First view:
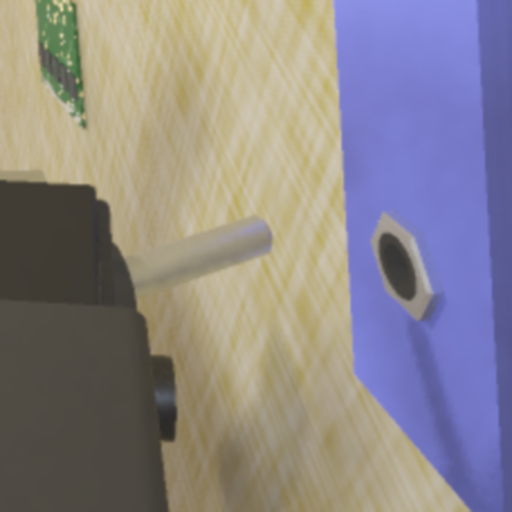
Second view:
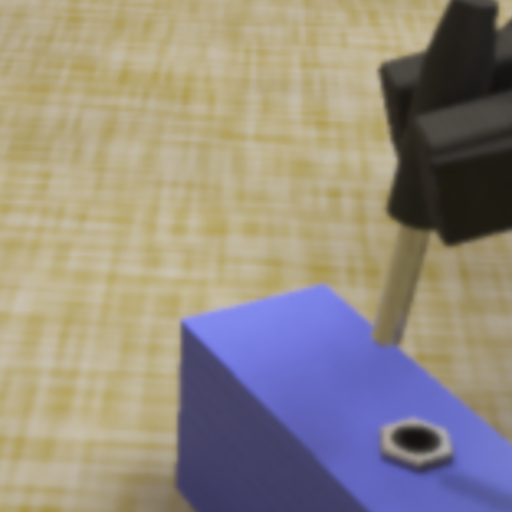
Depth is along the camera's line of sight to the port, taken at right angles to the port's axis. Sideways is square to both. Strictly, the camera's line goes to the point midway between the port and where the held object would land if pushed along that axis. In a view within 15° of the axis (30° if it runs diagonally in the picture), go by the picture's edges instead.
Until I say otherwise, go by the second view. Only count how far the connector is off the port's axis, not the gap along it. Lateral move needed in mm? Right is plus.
6 mm

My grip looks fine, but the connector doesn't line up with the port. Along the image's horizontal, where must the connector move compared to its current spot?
To the right of it.

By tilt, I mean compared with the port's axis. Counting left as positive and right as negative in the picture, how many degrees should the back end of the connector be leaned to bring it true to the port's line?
7°

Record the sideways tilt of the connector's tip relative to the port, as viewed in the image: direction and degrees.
Left, 7°

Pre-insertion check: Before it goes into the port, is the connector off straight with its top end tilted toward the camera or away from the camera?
Its top end is tilted 3° away from the camera.

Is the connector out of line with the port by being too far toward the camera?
No
